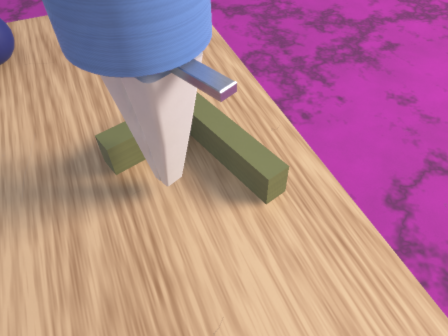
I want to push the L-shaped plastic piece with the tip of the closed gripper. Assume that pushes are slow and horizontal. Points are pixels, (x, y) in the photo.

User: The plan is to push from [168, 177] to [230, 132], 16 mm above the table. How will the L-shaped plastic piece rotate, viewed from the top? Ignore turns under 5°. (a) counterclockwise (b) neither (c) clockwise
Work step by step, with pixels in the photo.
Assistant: In the photo, it goes mostly right.
The center of mass is at [195, 139].
The push's line passes below the center of mass.
Pushing right, below the center of mass, turns it counterclockwise.
Answer: a
